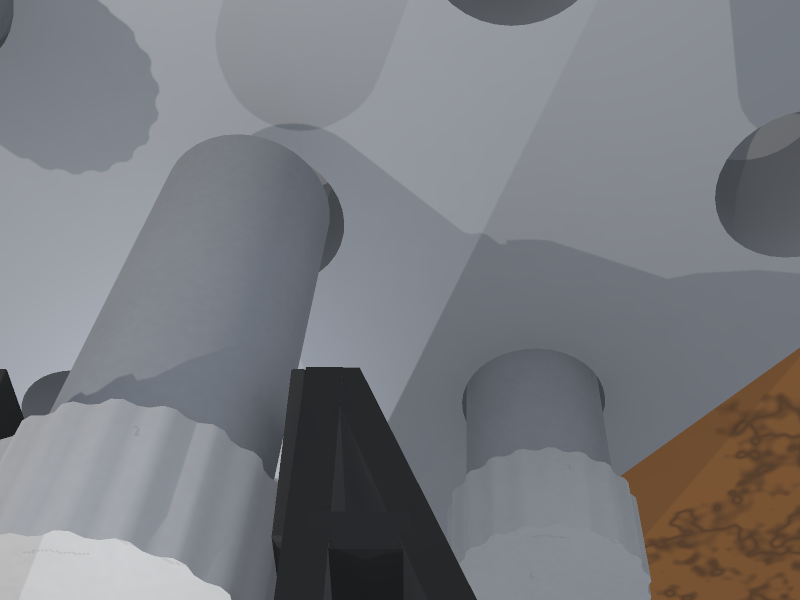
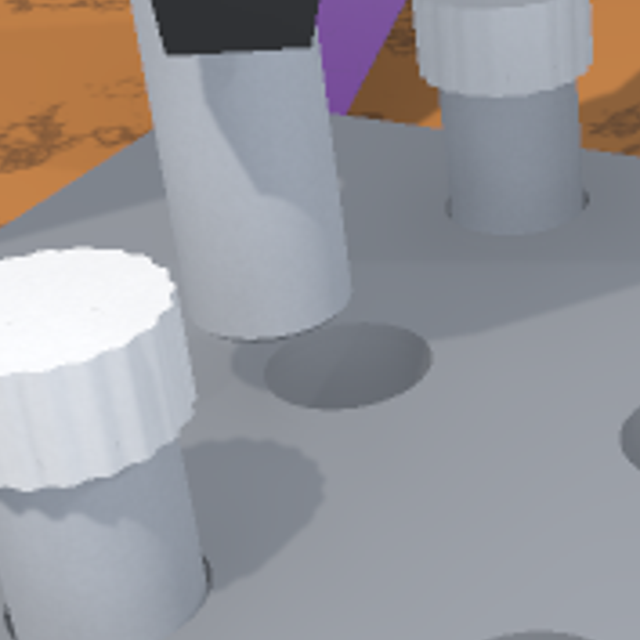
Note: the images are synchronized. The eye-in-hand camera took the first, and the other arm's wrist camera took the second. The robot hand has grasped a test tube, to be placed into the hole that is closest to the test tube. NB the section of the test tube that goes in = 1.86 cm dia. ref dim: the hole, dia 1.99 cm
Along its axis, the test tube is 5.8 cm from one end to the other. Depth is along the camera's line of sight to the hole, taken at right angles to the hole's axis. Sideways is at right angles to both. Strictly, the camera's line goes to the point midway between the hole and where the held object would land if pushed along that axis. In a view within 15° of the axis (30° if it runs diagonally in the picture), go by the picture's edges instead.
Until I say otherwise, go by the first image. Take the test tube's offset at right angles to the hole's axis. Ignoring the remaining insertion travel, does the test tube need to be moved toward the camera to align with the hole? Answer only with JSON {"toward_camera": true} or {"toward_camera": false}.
{"toward_camera": false}
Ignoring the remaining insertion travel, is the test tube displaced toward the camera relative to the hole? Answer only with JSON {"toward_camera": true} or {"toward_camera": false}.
{"toward_camera": true}
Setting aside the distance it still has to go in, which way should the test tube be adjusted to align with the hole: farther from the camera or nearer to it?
Farther
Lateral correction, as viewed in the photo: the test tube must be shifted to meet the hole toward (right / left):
Right
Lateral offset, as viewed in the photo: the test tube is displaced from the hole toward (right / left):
Left
